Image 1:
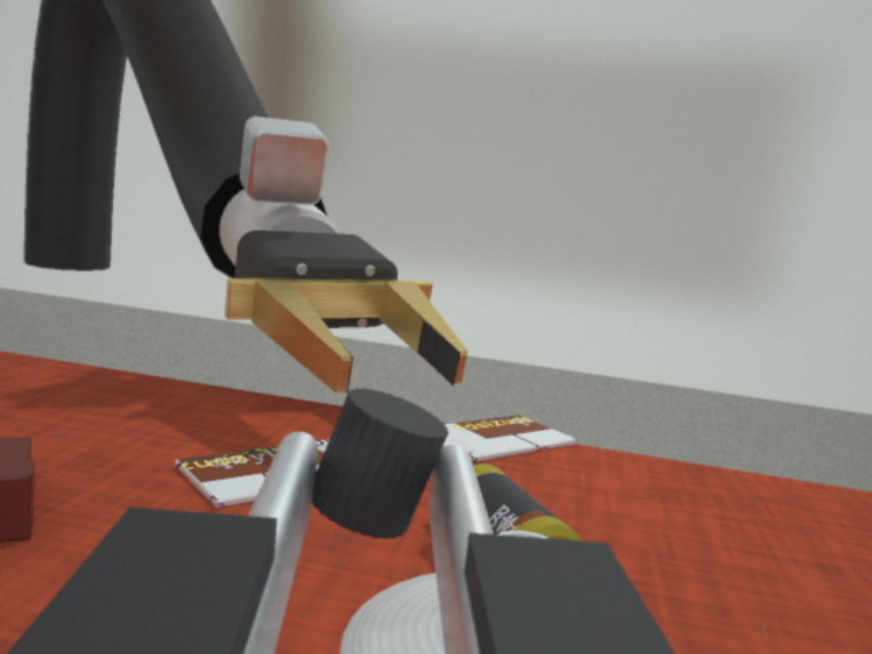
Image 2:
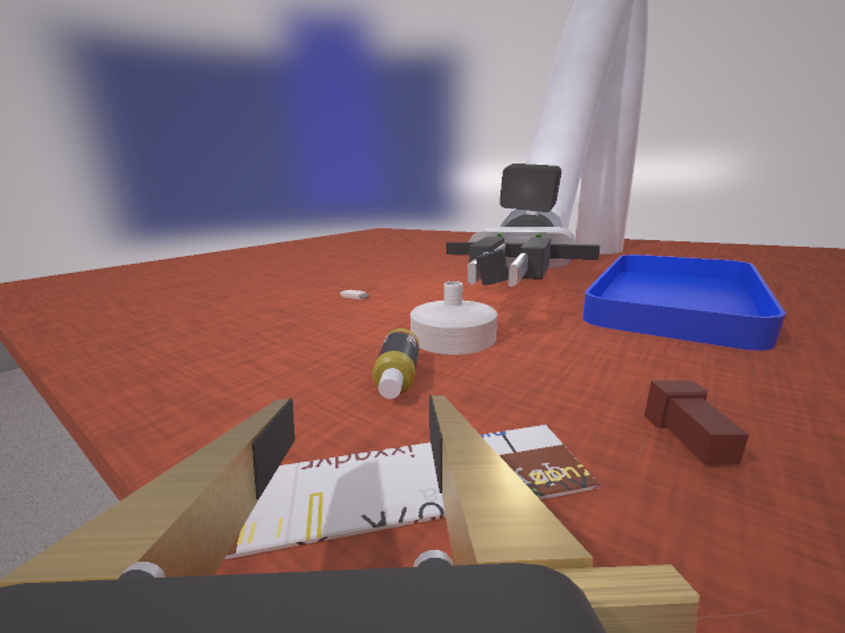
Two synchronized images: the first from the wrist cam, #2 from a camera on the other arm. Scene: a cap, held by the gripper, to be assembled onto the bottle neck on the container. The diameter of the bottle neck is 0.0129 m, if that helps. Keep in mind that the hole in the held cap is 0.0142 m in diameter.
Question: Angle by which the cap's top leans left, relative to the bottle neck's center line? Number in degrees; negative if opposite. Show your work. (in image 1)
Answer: Leading end at (358, 508)
10 mm back along its center line: (379, 458)
If it were straight, that would be at (363, 454)
The difference has a component of 15.9 px right
At about 5.74 px/mm, that's 15.9 / 5.74 = 2.8 mm
Its top leans asin(2.8 / 10) = 16° that way, so its leading end points left
Answer: -16

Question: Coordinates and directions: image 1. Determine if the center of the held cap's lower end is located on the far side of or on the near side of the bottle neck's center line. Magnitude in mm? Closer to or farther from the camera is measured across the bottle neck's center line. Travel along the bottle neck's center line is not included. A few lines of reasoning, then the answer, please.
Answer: Image 1: leading end at (358, 508), bottle neck at (527, 546)
Image 2: leading end at (496, 281), bottle neck at (453, 283)
Let g be the gap along the axis, d the offset away from image 1's camera, and s the offset to the right in image 1
s ≈ -30.3 mm
In image 1 it looks 1.1 mm out along the axis: 0.9 g + 0.42 d + 0.05 s = 1.1
In image 2 it looks 1.2 mm out along the axis: 0.97 g - 0.22 d + 0.1 s = 1.2
Solving: g = 3.9 mm, d = -2.1 mm
Answer: Near side, 2.1 mm

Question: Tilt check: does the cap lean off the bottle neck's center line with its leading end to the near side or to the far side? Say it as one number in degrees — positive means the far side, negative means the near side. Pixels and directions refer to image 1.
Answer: -2

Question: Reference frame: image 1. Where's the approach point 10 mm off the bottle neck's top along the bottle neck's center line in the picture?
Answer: (534, 493)

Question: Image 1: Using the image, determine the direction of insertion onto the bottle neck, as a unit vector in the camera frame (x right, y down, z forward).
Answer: [-0.11, 0.98, 0.17]

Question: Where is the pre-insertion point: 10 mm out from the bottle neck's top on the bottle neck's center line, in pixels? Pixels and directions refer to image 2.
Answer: (453, 269)

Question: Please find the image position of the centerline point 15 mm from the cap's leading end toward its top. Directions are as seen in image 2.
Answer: (490, 259)

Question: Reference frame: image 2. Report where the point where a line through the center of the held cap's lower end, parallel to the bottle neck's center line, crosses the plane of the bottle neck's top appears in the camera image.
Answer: (495, 286)

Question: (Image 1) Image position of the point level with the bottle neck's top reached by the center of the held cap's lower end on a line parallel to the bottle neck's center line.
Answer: (356, 529)

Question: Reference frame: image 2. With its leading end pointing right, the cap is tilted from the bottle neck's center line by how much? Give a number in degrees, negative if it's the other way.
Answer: 15

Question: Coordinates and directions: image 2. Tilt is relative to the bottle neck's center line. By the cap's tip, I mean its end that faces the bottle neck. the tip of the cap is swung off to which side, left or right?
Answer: right
